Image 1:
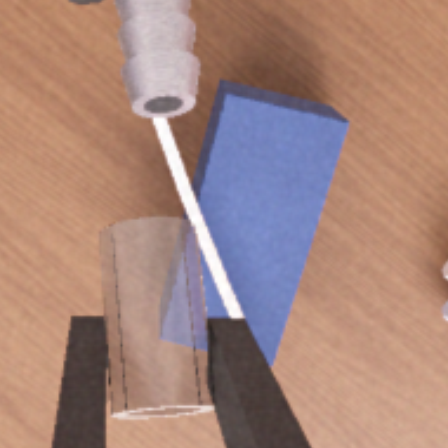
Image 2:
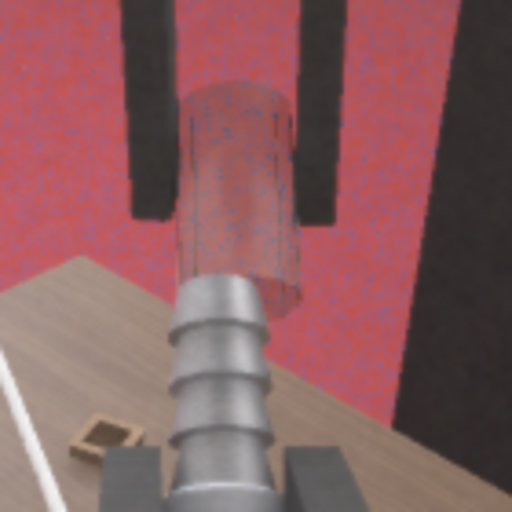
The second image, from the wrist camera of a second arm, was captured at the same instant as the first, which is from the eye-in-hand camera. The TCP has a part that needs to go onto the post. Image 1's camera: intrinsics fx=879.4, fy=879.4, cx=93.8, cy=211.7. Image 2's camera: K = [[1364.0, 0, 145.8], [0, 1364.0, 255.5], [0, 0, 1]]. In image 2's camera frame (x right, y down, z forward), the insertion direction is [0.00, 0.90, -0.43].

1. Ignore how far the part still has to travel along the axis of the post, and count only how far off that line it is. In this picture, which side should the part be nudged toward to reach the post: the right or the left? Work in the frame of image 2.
It should be nudged toward the left.
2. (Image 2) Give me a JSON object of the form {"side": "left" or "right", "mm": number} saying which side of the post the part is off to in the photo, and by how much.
{"side": "right", "mm": 2.8}
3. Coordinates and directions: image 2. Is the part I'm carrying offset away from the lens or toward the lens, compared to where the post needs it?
It's offset away from the lens.
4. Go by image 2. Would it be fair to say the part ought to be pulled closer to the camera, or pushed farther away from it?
pulled
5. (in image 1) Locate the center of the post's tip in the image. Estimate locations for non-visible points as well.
[163, 104]
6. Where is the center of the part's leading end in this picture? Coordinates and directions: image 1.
[147, 231]
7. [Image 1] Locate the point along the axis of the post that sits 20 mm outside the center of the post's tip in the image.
[176, 229]
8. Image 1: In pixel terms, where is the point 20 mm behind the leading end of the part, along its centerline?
[157, 341]
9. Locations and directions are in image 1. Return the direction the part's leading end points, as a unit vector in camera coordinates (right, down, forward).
[-0.07, -0.95, 0.31]
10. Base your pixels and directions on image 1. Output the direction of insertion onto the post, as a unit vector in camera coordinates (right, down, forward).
[-0.07, -0.95, 0.31]
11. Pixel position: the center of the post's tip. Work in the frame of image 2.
[218, 291]
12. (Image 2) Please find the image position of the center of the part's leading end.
[239, 302]
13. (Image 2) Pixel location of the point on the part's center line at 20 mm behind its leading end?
[235, 180]
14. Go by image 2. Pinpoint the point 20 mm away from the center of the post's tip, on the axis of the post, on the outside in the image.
[214, 149]
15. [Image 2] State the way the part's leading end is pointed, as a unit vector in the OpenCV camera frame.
[0.00, 0.90, -0.43]
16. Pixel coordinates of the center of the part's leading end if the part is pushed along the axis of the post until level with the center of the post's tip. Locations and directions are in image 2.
[241, 374]
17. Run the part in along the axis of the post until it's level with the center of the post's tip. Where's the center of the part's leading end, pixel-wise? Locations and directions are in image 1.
[141, 173]
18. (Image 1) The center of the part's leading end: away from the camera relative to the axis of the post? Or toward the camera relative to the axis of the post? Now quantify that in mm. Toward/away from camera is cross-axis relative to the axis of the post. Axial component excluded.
28.8 mm away
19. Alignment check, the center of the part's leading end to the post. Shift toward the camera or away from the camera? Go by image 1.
toward
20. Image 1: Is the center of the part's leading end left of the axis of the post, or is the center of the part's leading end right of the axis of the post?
left
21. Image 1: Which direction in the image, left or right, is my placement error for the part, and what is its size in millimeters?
Left, 4.7 mm
